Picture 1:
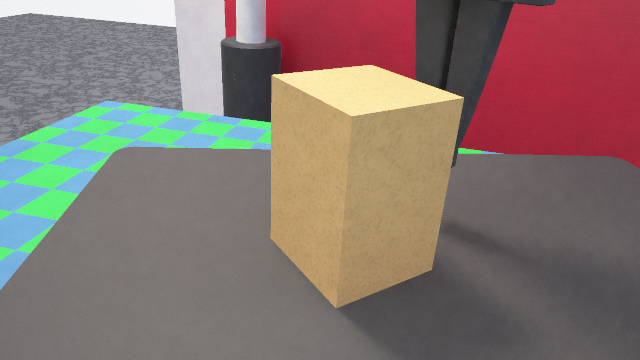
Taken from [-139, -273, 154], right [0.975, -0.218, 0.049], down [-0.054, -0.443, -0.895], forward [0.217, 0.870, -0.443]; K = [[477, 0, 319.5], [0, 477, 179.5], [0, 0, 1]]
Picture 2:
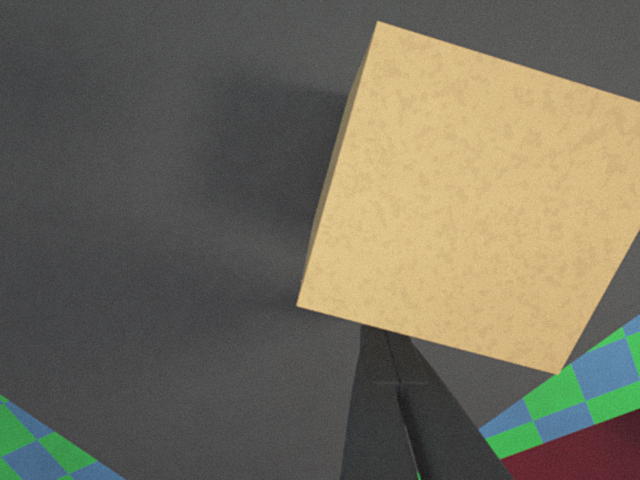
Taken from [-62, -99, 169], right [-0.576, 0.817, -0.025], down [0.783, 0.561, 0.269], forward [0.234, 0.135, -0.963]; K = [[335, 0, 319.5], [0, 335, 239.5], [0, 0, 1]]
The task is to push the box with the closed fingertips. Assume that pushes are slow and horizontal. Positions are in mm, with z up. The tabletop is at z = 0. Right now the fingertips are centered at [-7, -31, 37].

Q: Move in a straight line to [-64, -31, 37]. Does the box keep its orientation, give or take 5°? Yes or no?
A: No
